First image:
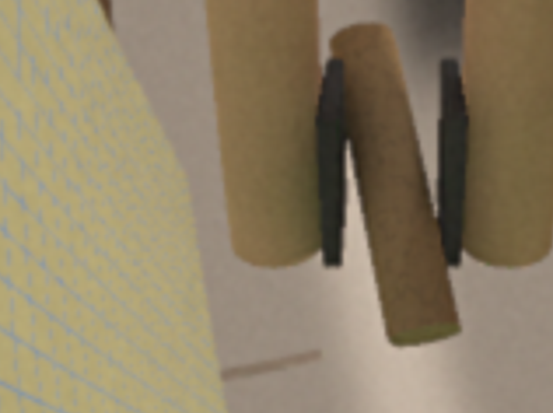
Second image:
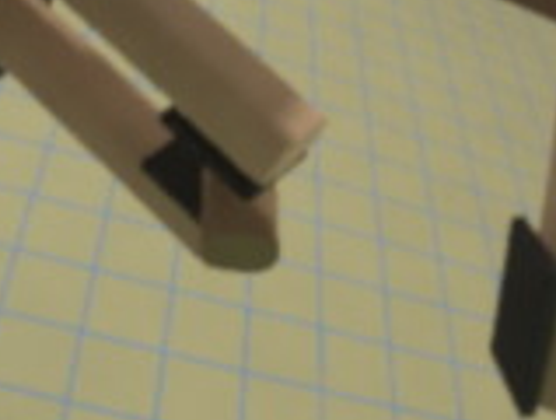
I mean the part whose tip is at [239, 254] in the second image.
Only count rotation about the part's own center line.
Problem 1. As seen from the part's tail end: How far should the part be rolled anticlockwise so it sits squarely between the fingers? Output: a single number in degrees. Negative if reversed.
10
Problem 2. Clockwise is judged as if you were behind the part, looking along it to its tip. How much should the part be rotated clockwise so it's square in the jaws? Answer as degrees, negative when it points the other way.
-10
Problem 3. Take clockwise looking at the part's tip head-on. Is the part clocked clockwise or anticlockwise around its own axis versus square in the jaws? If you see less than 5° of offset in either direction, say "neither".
anticlockwise
